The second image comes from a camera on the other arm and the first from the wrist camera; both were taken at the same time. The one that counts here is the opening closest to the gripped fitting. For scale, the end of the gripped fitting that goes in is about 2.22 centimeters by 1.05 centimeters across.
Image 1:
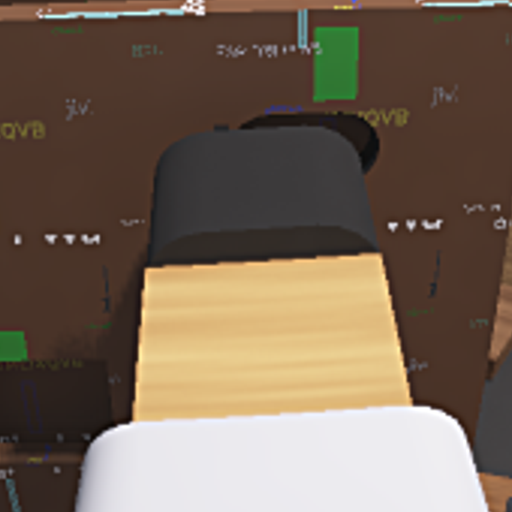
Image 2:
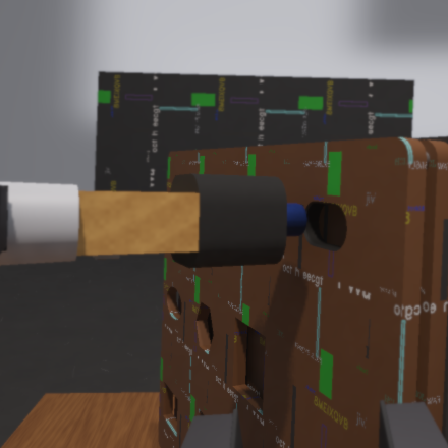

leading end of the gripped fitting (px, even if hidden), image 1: [257, 167]
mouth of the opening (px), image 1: [304, 150]
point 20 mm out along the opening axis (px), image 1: [316, 216]
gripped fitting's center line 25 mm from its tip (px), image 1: [262, 257]
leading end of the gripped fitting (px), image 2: [291, 219]
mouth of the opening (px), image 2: [323, 225]
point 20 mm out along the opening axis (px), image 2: [267, 226]
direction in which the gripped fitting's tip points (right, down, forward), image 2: [0.89, 0.03, 0.46]
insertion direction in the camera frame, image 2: [0.87, 0.03, 0.48]
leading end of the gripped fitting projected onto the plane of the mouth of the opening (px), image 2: [309, 218]
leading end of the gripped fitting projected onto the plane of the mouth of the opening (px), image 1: [254, 146]

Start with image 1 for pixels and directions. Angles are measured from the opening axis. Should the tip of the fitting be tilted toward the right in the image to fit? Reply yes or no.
no

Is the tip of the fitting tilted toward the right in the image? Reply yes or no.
yes

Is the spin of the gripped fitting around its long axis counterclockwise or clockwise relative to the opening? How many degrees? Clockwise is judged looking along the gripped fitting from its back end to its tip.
3° counterclockwise

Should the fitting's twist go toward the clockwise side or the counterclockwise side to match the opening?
clockwise

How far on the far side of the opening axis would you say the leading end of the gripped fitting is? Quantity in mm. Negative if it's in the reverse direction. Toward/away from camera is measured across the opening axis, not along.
-2

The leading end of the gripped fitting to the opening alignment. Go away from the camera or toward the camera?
away
